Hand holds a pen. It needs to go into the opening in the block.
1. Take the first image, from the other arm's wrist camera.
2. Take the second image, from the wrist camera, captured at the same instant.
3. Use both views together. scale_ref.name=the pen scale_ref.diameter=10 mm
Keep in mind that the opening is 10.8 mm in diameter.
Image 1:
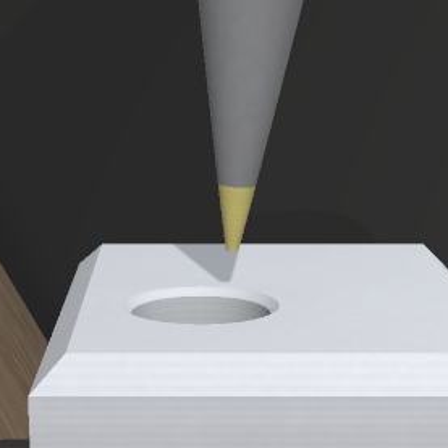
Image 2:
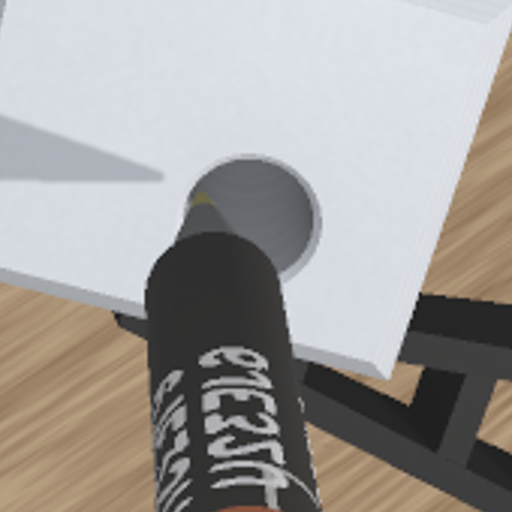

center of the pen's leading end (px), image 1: (232,250)
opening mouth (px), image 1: (200,304)
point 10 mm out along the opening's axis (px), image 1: (201,174)
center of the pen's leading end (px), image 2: (201,197)
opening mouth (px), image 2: (248,224)
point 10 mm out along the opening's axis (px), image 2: (248,274)
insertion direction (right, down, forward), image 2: [0.01, -0.55, 0.83]
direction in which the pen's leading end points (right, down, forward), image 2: [-0.05, -0.51, 0.86]
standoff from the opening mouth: 0.3 cm
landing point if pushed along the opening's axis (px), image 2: (202,182)
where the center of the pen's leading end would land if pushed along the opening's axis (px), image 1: (231,290)

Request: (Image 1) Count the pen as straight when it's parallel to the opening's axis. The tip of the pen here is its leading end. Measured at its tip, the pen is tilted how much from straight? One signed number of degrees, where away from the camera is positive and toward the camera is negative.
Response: +2.1°

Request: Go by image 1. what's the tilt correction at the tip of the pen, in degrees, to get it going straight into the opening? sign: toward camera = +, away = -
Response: +2.1°

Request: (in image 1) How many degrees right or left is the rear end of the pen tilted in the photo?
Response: 3.5° right.

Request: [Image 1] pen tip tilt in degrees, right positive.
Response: -3.5

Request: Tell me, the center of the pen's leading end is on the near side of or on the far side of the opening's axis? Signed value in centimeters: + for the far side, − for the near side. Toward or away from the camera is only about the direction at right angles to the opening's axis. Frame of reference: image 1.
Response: 0.5

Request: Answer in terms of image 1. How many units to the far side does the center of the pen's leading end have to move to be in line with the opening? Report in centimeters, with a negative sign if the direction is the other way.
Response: -0.5

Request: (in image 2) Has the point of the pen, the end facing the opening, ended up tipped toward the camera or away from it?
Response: Away from it

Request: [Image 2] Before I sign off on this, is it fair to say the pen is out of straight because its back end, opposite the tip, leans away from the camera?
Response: No
